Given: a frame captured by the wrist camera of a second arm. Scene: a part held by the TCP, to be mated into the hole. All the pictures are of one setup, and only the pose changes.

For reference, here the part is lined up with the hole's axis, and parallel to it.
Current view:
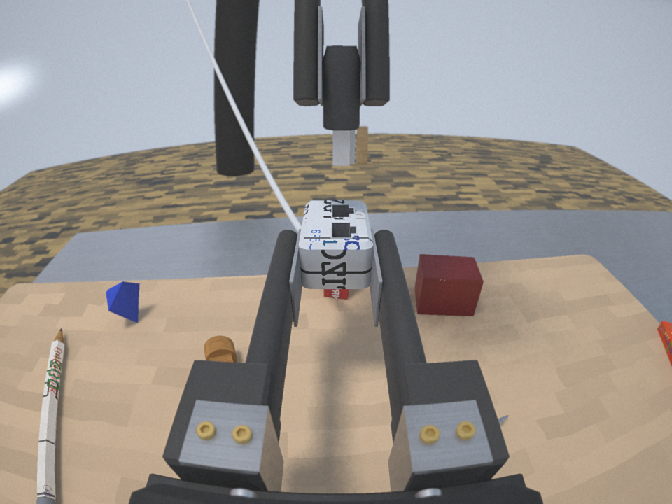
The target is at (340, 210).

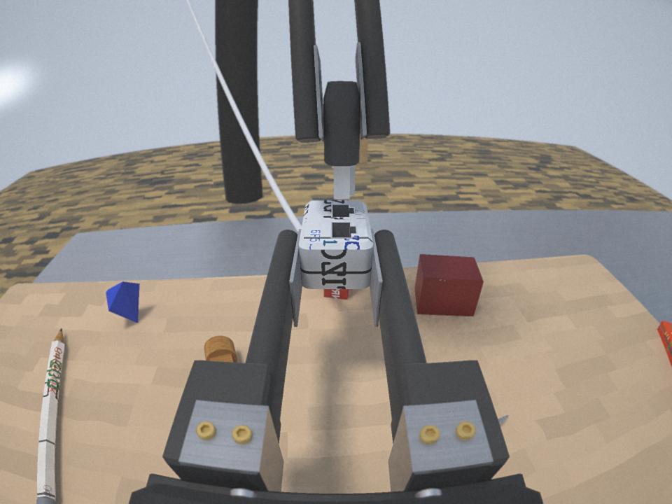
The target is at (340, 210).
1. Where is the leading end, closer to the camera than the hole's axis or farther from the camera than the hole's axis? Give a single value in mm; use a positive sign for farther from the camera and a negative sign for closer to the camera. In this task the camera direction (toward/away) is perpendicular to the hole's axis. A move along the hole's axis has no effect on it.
0
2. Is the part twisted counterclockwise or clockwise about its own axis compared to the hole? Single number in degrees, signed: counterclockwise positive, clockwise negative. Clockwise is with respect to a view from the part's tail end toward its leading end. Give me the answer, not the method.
0.0
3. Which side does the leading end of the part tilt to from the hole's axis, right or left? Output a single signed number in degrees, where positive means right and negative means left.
0.2

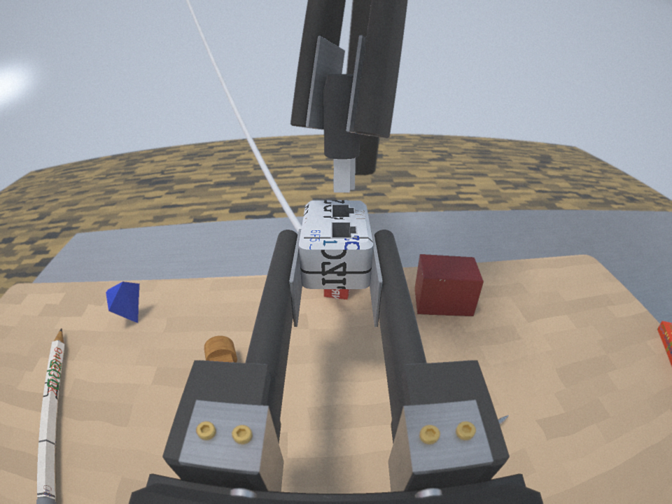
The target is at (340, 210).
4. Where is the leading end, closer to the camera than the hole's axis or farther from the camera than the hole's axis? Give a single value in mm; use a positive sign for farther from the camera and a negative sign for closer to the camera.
0
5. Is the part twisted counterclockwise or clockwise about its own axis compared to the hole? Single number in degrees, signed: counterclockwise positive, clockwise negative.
0.3
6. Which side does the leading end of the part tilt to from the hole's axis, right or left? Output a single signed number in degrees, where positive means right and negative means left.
0.0

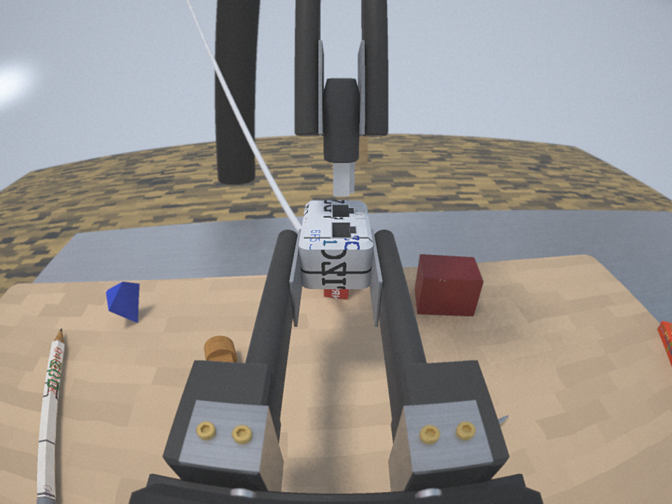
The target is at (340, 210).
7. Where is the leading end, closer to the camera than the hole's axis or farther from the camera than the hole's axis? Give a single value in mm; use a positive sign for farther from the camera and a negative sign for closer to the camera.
0
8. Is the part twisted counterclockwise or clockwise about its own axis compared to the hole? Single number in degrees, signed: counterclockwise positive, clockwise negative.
0.0
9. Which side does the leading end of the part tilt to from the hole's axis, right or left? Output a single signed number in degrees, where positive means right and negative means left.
0.2

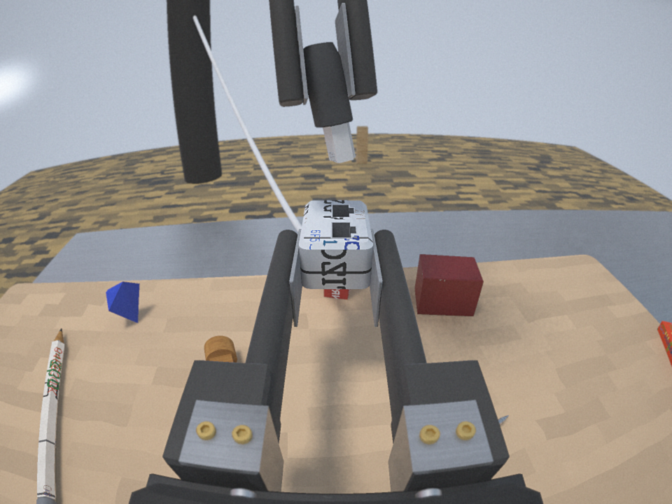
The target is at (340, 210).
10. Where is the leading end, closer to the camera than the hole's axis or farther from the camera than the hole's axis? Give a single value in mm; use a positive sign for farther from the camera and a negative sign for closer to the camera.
-2
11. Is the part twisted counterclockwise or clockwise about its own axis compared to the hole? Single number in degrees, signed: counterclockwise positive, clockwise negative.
19.0
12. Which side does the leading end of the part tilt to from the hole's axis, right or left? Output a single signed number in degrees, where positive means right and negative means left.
11.3

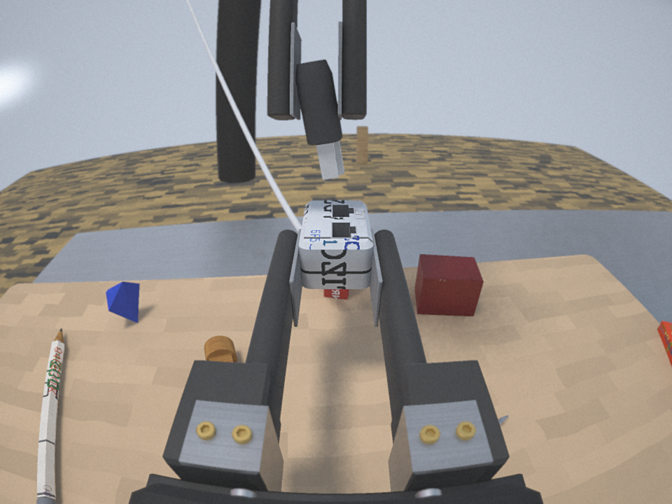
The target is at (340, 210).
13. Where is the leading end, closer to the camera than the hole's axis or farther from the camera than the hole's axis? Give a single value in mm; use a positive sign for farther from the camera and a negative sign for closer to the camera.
0
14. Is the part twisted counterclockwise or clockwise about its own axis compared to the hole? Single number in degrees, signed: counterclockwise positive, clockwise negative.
-1.6
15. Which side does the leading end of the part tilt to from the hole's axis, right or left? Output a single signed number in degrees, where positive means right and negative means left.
9.0

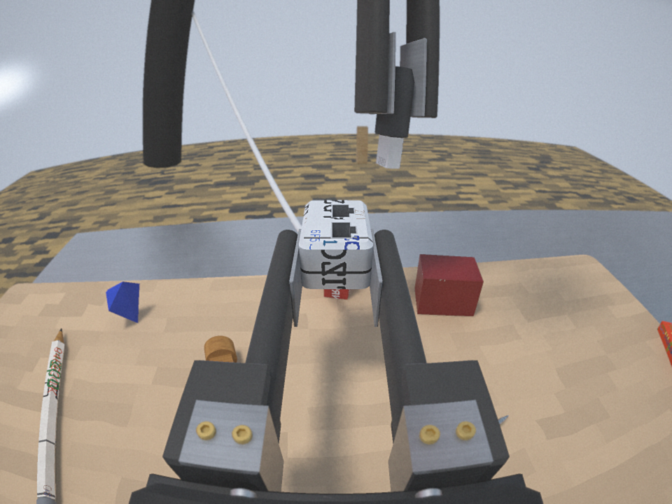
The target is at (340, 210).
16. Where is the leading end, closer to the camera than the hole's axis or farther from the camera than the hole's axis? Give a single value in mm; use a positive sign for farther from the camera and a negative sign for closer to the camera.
22
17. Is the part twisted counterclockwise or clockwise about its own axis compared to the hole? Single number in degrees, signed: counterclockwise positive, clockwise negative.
19.6
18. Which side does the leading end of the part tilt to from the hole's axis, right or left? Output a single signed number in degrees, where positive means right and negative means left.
-4.1
